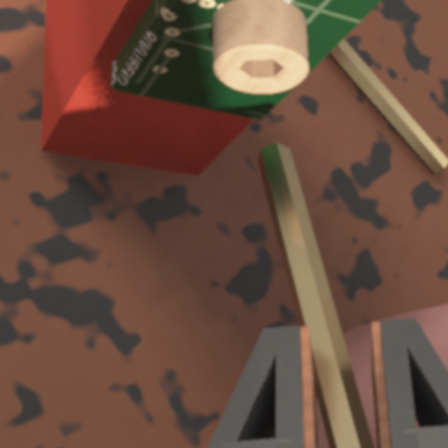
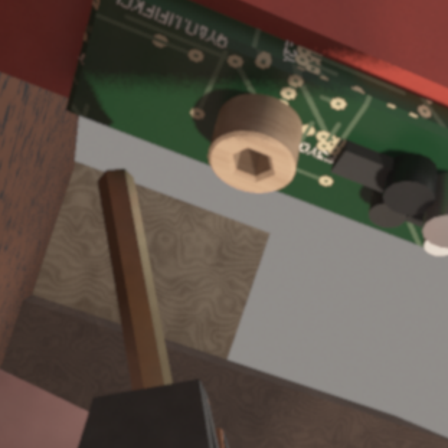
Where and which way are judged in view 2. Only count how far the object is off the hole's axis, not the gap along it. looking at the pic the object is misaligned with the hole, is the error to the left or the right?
to the left
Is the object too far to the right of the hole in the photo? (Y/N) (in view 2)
N
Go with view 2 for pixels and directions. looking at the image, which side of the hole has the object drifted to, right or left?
left
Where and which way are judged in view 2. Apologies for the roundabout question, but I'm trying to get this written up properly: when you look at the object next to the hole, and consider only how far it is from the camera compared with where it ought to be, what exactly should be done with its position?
Move it closer to the camera
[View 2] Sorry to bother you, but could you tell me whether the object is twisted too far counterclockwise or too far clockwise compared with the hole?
Counterclockwise
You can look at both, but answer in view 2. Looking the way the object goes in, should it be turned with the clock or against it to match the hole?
With it
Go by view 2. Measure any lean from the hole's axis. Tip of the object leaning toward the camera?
Yes
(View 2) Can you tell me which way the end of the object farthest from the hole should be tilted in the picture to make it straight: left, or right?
Left
